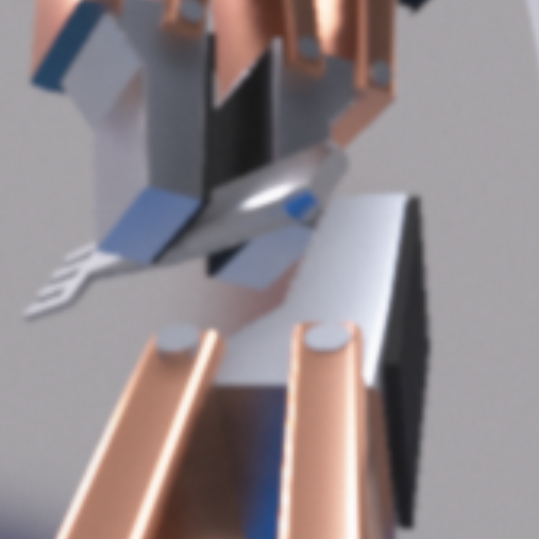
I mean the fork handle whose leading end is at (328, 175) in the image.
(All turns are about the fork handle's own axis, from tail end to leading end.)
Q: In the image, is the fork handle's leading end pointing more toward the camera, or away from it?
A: Toward
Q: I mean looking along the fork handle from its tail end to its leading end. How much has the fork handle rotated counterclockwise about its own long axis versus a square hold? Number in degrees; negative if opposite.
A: 28
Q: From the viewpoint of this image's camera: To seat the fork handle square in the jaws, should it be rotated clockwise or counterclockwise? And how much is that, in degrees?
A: Counterclockwise, 28°
